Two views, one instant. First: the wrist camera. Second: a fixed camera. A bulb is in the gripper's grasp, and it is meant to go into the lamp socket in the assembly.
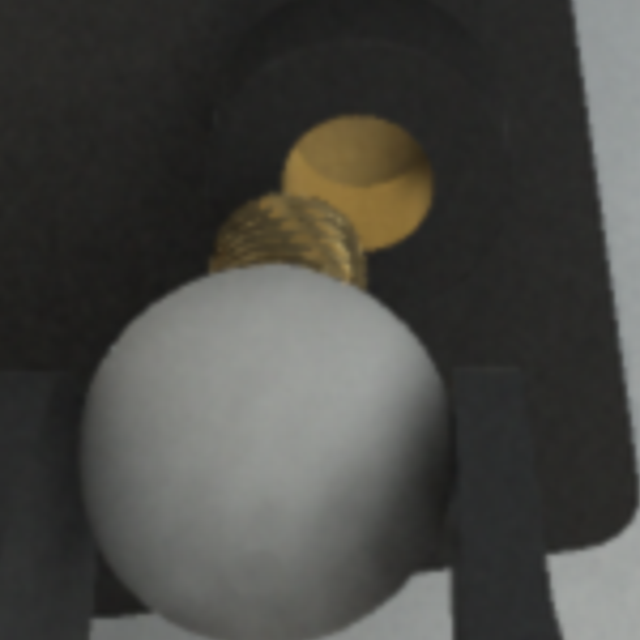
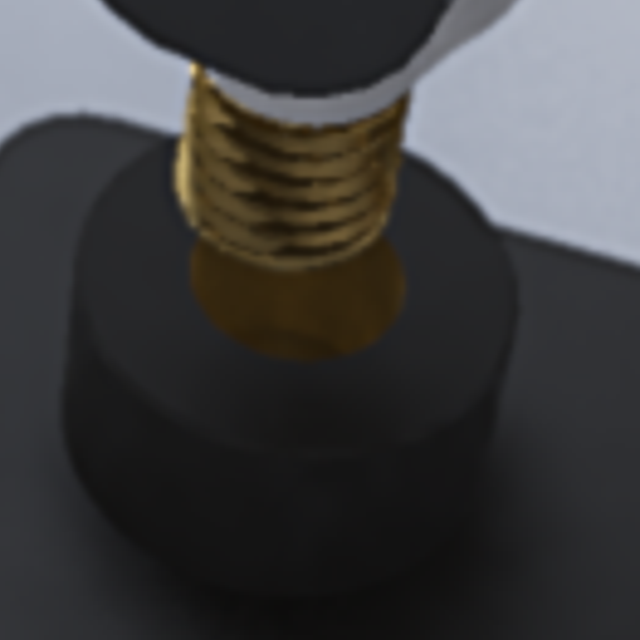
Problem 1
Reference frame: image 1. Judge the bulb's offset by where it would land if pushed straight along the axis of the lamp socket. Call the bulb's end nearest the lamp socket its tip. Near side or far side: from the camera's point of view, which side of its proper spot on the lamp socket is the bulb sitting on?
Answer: Far side
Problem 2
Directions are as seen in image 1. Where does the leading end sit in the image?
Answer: (289, 257)
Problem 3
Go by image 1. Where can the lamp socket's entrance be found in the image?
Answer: (358, 184)
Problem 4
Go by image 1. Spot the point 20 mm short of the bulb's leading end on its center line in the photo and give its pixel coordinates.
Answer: (274, 398)
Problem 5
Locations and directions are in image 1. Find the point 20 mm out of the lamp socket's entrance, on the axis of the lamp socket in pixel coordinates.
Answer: (353, 305)
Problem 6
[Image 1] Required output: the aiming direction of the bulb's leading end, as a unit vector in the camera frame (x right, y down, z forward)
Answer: [-0.02, -0.47, 0.88]
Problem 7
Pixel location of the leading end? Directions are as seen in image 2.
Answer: (284, 194)
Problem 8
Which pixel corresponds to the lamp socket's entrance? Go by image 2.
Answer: (297, 276)
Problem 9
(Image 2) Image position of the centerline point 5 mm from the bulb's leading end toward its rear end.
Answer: (293, 131)
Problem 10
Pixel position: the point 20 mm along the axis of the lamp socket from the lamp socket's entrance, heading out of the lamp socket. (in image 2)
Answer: (335, 31)
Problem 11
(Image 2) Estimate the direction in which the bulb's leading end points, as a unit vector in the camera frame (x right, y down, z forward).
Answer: [-0.06, 0.71, 0.70]
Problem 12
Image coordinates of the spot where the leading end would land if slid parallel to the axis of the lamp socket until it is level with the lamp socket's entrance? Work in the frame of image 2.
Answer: (262, 338)
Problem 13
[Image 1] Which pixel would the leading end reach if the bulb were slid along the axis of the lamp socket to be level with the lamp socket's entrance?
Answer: (296, 187)
